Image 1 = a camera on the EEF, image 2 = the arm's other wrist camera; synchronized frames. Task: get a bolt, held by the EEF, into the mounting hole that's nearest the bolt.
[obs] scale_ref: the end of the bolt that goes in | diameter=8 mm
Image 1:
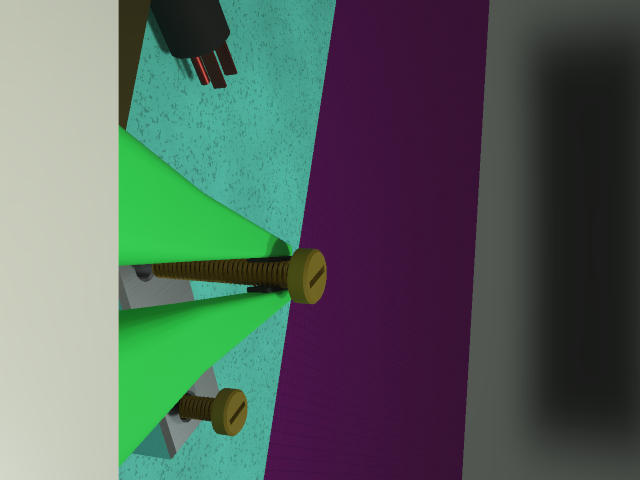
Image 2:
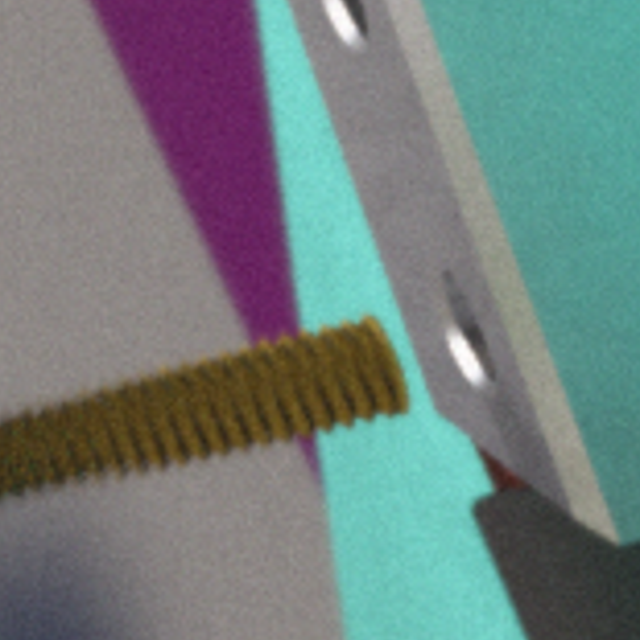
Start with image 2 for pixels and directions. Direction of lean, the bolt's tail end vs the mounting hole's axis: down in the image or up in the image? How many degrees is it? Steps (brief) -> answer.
Tip at (389, 363)
20 mm back along its center line: (129, 427)
If it were straight, that would be at (131, 437)
The difference has a component of 10.1 px up in the image
At about 13.91 px/mm, that's 10.1 / 13.91 = 0.7 mm
Its tail end leans asin(0.7 / 20) = 2° that way, so its tip points down in the image
So: up, 2°
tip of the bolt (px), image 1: (159, 265)
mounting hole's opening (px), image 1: (145, 264)
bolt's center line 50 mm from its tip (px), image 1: (308, 276)
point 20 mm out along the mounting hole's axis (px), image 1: (200, 265)
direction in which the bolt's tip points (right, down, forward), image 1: [-0.93, -0.05, 0.38]
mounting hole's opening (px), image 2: (461, 328)
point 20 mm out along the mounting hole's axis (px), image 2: (203, 403)
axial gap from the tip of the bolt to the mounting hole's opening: 6.1 mm
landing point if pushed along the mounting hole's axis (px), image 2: (470, 340)
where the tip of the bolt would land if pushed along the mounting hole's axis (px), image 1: (142, 264)
